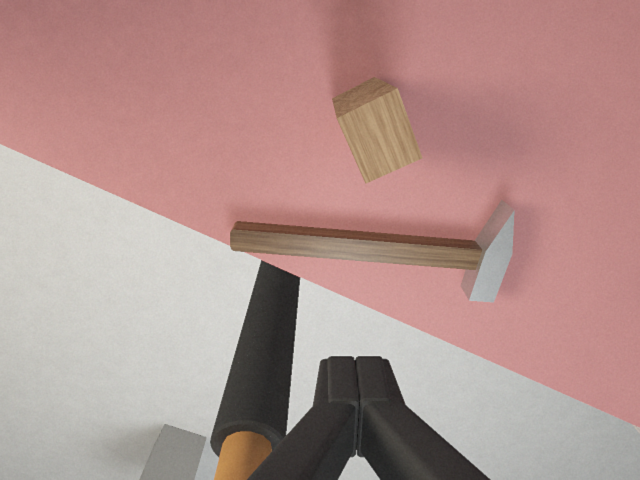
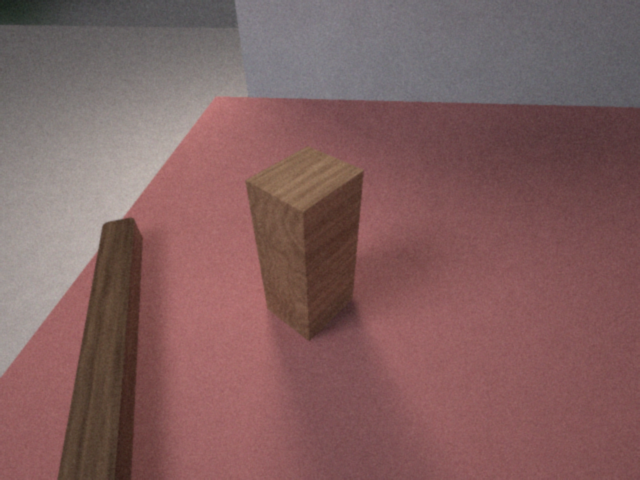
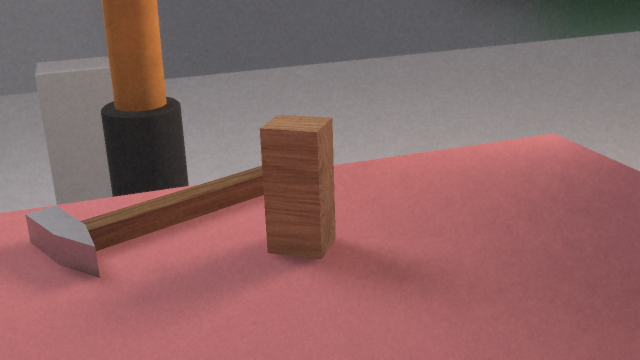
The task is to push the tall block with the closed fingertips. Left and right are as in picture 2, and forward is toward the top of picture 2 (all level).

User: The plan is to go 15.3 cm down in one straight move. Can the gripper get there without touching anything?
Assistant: Yes
